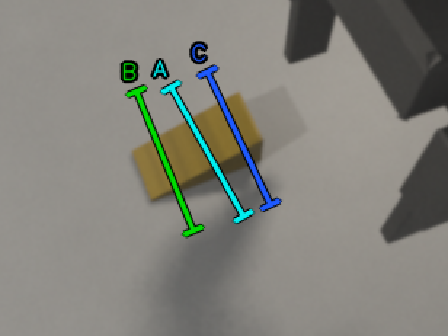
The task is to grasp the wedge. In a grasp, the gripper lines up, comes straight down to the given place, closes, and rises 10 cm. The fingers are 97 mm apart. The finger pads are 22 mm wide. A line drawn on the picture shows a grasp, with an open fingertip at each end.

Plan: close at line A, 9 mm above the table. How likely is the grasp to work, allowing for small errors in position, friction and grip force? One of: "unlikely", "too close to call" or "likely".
likely
